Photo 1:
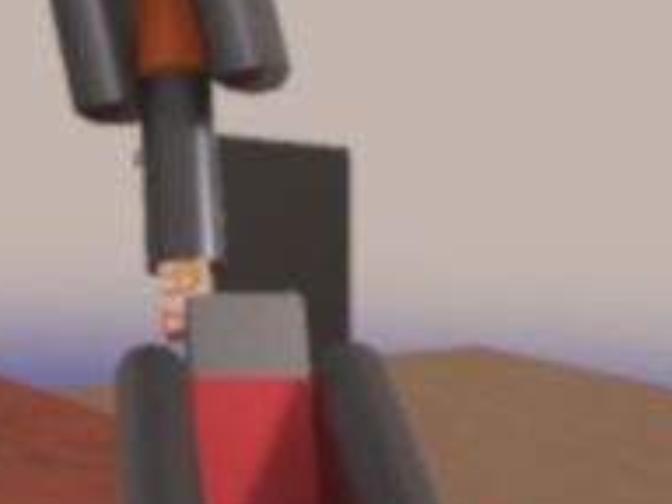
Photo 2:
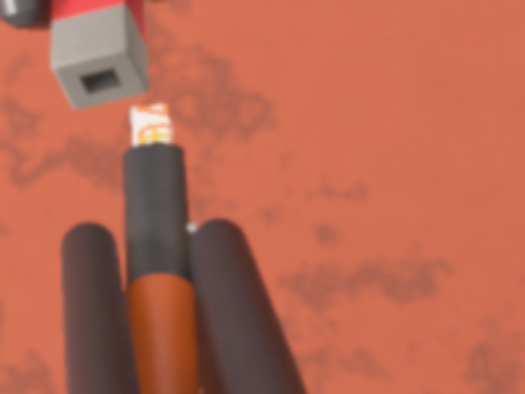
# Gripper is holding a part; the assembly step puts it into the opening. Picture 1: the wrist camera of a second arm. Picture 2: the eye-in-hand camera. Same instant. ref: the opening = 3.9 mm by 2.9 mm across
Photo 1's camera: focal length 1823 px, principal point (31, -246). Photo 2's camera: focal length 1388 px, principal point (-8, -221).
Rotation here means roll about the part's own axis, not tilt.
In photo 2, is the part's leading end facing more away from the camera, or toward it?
Away
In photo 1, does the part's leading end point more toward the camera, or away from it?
Toward
